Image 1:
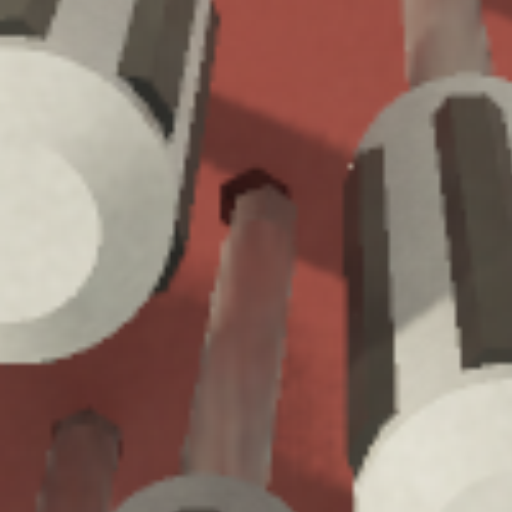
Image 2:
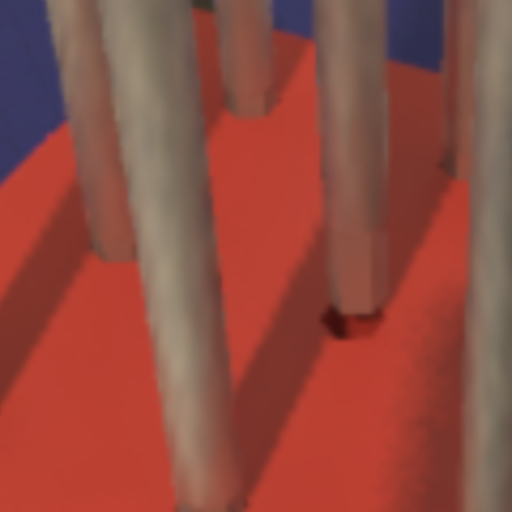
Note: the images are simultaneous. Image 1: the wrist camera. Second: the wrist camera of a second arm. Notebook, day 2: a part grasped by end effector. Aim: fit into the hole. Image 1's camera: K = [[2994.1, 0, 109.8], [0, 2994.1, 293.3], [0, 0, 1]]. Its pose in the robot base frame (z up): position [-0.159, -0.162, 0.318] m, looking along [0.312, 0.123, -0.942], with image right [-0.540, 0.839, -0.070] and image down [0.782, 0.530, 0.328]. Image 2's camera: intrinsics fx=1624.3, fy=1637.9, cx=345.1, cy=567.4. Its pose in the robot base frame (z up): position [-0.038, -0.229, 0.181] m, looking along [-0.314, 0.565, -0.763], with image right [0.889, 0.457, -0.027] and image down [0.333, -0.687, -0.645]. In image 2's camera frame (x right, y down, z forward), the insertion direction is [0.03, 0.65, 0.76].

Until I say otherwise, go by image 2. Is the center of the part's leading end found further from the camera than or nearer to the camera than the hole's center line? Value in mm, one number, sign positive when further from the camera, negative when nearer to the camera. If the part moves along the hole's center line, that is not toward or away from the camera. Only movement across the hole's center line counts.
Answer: 1.0
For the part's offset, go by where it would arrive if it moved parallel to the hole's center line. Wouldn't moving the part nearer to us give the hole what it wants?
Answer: Yes
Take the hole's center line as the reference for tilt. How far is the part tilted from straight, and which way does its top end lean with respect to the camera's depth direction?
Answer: 2 degrees, top end toward the camera
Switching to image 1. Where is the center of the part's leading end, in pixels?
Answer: [264, 216]
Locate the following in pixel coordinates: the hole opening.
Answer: [254, 204]
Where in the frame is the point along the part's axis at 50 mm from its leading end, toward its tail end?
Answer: [228, 442]
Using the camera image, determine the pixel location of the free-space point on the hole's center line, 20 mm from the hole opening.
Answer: [247, 281]
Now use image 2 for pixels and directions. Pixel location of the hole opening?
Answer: [352, 318]
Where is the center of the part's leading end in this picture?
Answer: [357, 297]
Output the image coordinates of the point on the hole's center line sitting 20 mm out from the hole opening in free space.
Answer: [347, 138]
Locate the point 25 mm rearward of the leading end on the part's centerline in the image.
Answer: [351, 66]
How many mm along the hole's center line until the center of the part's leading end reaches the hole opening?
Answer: 1.7 mm
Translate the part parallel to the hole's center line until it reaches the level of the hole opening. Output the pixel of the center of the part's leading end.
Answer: [357, 311]
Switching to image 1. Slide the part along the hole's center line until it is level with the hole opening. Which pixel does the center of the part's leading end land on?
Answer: [265, 210]
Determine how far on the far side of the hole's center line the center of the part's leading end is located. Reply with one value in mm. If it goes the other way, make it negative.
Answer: 0.5
